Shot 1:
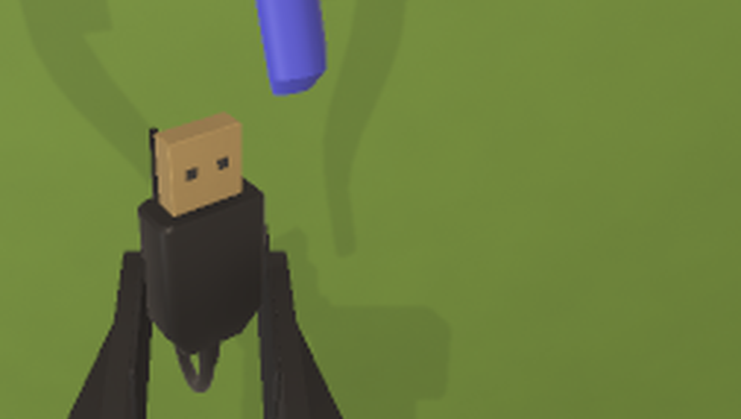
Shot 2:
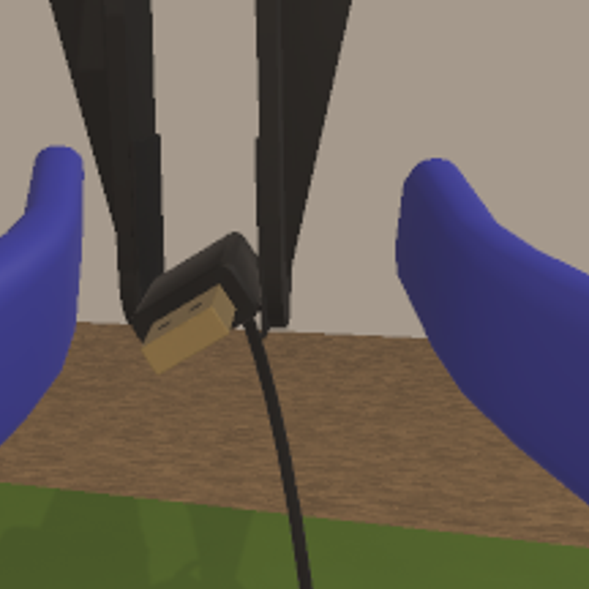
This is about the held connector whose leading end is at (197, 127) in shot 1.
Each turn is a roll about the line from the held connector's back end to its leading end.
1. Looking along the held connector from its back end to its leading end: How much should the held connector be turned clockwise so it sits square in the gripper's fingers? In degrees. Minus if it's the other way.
-31

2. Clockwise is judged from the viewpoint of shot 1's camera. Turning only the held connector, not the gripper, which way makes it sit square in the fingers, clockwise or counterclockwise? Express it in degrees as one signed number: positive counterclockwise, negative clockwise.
-31
